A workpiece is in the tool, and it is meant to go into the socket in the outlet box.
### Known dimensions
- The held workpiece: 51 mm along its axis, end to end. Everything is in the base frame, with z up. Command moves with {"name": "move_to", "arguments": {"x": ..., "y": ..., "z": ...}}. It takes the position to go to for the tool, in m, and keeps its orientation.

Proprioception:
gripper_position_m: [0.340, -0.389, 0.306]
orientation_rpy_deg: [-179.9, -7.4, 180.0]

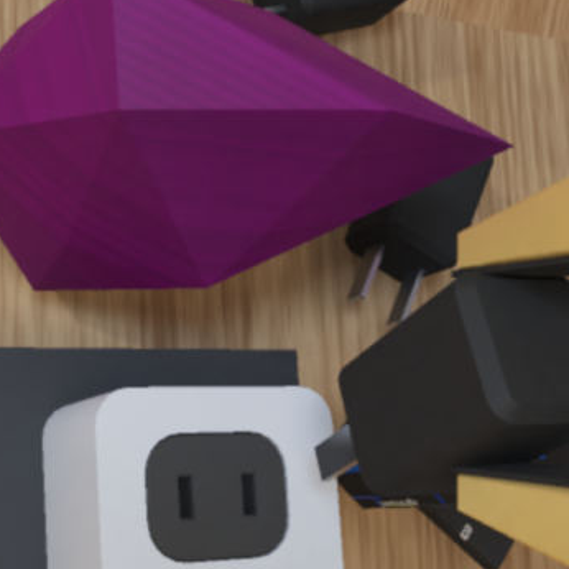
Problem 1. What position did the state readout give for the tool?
[0.340, -0.389, 0.306]

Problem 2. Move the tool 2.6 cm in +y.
{"name": "move_to", "arguments": {"x": 0.340, "y": -0.363, "z": 0.306}}

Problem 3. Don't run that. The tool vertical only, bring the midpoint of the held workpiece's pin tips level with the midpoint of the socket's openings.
{"name": "move_to", "arguments": {"x": 0.340, "y": -0.389, "z": 0.294}}
